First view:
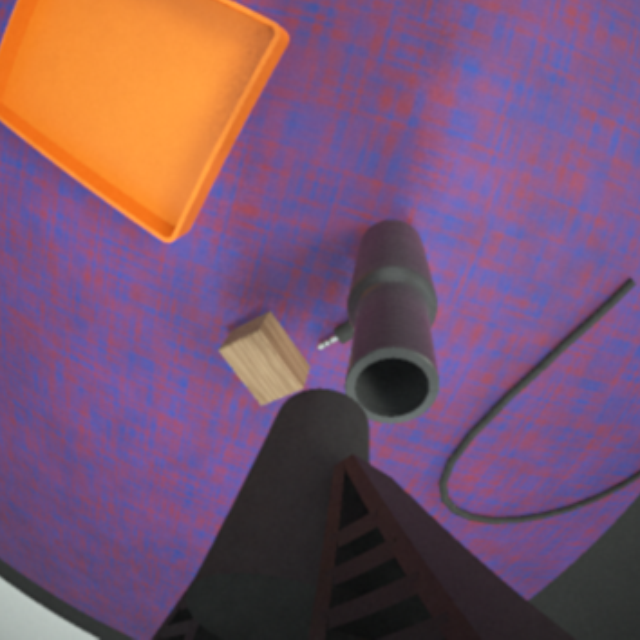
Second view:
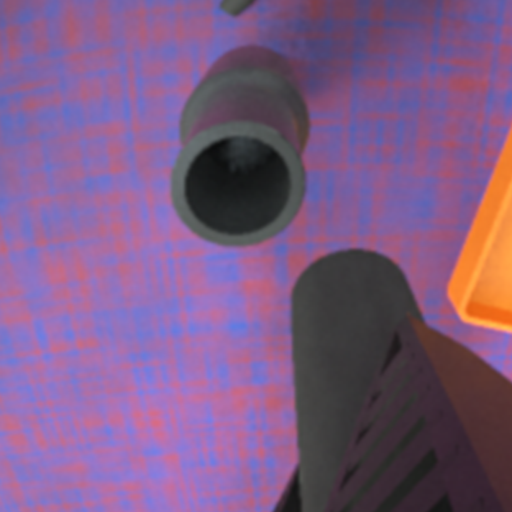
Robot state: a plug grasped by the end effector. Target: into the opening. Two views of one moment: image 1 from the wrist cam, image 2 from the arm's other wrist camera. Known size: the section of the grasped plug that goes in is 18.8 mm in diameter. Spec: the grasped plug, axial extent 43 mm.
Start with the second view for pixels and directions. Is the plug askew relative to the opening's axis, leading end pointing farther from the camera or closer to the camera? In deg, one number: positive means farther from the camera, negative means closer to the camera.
-7
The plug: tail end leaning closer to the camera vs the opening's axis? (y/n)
No
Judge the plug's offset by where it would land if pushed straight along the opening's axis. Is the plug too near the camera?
No
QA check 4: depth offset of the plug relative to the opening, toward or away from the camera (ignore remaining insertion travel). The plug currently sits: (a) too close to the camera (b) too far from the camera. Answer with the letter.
b
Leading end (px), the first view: (322, 427)
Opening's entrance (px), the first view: (392, 388)
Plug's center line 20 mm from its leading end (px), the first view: (305, 498)
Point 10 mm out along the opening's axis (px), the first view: (391, 412)
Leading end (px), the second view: (350, 299)
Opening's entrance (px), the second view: (237, 186)
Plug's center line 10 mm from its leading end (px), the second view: (360, 343)
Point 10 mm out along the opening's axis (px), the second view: (235, 204)
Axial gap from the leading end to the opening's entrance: 31.7 mm
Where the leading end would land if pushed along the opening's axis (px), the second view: (328, 221)
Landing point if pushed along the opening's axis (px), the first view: (341, 345)
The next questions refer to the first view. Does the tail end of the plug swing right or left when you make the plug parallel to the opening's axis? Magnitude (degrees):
2° left
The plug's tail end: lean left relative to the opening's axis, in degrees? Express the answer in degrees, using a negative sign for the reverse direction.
-2
